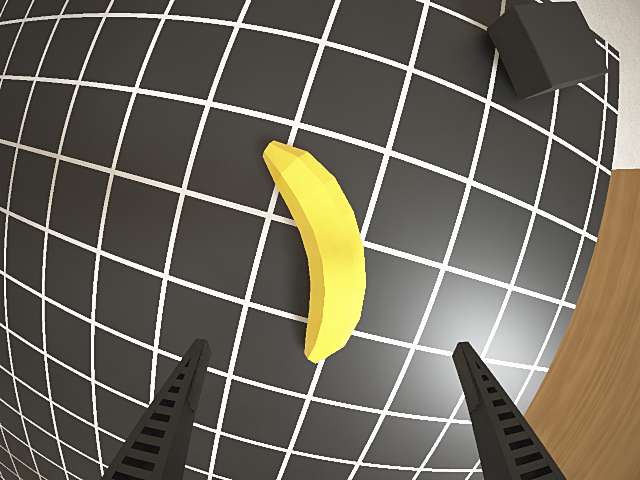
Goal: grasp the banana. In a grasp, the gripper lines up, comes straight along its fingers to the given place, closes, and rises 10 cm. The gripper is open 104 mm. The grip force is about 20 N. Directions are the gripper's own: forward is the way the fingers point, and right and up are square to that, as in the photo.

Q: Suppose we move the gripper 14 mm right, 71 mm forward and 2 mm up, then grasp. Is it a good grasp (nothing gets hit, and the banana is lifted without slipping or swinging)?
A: Yes

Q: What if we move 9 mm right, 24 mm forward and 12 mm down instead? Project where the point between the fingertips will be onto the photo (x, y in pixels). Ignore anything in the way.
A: (350, 329)

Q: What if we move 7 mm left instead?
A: (317, 352)
